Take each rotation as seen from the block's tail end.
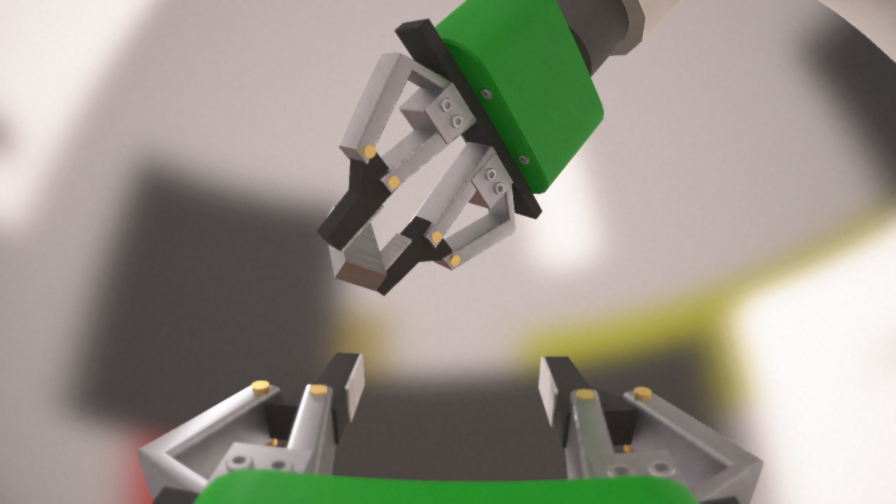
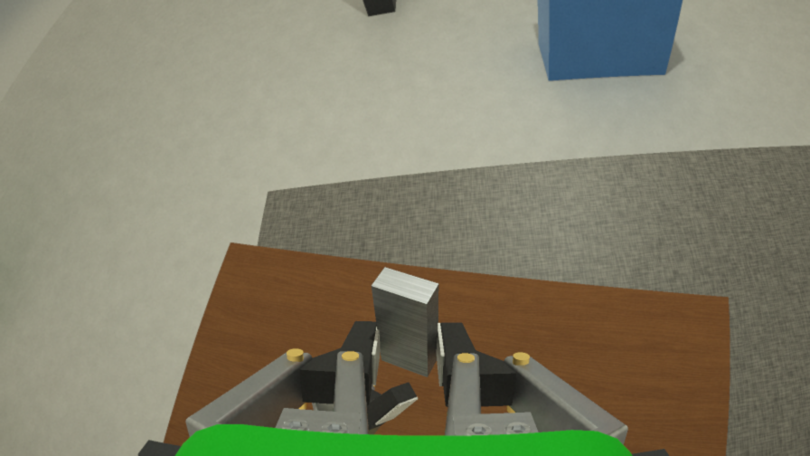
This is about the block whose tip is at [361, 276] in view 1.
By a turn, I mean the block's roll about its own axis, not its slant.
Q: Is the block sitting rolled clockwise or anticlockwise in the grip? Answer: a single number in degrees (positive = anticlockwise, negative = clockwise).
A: -25
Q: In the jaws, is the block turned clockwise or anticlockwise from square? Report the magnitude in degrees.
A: Clockwise, 25°
